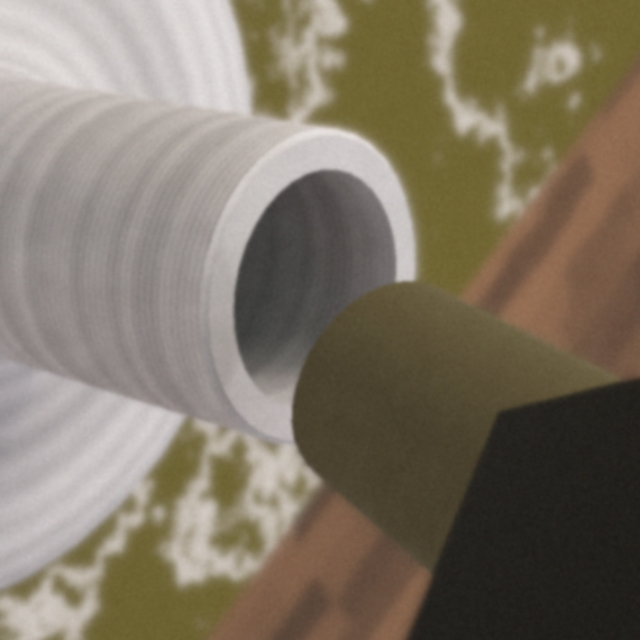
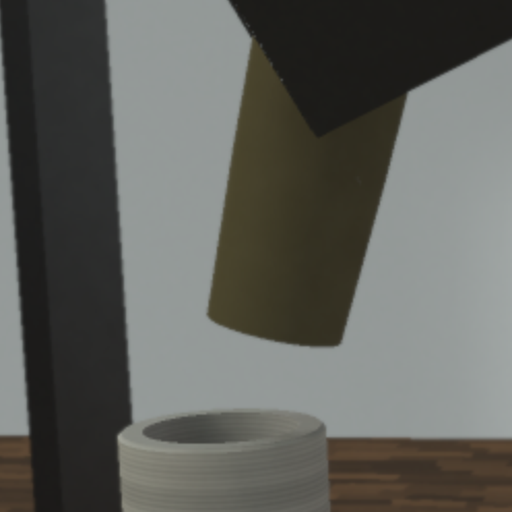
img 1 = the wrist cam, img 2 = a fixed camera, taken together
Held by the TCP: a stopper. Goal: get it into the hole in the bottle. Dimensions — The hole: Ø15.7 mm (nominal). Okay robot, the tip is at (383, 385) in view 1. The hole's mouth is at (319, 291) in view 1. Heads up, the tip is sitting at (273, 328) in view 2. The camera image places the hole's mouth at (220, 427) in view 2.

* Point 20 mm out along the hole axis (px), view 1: (576, 352)
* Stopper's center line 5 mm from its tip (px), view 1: (436, 420)
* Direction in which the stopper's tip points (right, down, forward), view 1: [-0.63, -0.45, 0.63]
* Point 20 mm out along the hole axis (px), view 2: (209, 227)
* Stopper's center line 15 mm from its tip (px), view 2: (306, 177)
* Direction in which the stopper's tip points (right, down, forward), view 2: [-0.17, 0.96, 0.22]
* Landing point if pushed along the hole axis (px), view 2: (279, 429)
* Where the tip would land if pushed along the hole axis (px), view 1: (261, 352)
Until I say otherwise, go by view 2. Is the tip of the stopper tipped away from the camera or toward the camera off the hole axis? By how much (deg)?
Away, 3 degrees
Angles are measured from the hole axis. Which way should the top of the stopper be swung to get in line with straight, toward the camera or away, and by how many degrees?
Away from the camera, 3°
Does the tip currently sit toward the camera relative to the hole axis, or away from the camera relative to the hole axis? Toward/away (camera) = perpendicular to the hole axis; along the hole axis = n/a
Toward
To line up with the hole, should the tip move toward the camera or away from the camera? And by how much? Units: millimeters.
Away, 2.3 mm
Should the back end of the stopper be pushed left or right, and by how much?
Left, 15°
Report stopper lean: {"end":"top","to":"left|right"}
{"end":"top","to":"right"}
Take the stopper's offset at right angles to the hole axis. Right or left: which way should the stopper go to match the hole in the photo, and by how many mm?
Left, 5.7 mm
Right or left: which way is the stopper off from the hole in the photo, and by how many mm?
Right, 5.7 mm
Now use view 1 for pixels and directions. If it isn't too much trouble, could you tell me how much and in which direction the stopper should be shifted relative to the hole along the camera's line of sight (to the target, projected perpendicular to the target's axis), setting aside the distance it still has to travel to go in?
4.0 mm away from the camera
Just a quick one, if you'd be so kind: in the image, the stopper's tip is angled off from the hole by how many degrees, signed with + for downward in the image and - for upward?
-13°
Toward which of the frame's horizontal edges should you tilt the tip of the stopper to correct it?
Toward the bottom edge
